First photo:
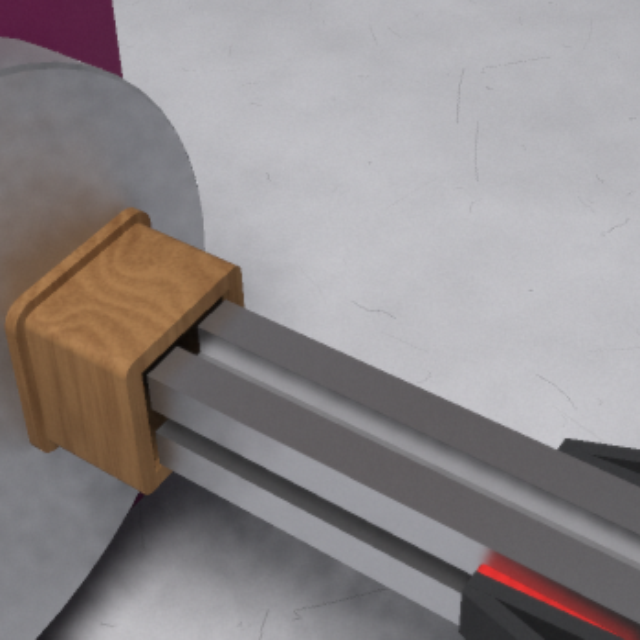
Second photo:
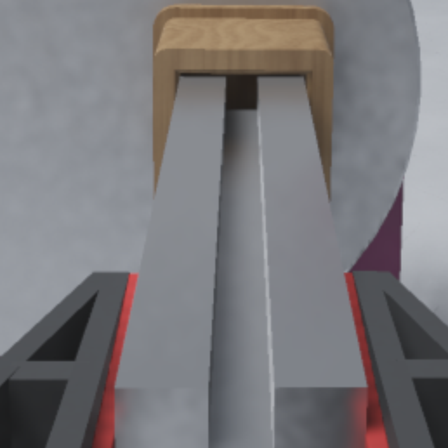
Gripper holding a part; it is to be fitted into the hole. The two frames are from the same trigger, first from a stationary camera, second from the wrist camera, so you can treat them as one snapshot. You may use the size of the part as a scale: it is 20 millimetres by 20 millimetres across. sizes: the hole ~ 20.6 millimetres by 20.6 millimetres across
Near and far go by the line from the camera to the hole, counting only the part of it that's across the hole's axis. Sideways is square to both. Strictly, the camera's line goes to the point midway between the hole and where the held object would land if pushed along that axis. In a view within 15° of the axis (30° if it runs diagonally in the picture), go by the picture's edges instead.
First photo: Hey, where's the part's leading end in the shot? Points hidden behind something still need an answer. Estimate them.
(192, 381)
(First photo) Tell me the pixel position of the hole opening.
(193, 379)
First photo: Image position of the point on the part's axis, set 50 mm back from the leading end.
(464, 516)
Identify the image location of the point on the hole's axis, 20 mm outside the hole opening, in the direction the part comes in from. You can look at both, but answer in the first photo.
(294, 430)
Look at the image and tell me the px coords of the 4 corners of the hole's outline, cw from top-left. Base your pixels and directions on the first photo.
(145, 373), (226, 295), (235, 385), (159, 464)
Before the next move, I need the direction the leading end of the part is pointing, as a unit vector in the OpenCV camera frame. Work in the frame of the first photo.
[-0.82, -0.29, 0.49]
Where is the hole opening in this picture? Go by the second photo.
(242, 135)
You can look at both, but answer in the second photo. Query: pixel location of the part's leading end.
(241, 136)
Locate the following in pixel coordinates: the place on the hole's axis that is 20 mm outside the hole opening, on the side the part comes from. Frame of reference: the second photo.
(242, 184)
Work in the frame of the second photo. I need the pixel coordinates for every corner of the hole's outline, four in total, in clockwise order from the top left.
(180, 74), (306, 75), (304, 195), (180, 195)
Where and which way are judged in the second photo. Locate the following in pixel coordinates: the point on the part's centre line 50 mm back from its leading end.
(240, 290)
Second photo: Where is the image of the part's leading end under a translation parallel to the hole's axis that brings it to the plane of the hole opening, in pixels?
(241, 135)
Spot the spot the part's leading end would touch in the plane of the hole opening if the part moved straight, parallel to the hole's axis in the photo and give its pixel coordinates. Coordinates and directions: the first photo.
(192, 380)
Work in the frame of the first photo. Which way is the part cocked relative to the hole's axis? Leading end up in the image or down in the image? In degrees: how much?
0°
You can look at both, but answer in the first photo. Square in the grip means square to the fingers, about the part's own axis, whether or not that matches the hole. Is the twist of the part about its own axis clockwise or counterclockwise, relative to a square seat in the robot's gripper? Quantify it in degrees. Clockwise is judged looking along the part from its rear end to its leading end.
0°
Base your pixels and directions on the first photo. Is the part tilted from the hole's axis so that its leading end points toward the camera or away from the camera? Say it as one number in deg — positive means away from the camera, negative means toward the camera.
0
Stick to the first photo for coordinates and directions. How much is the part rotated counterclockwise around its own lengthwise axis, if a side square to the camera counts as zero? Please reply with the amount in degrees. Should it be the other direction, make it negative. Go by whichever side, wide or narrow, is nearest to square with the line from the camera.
-36
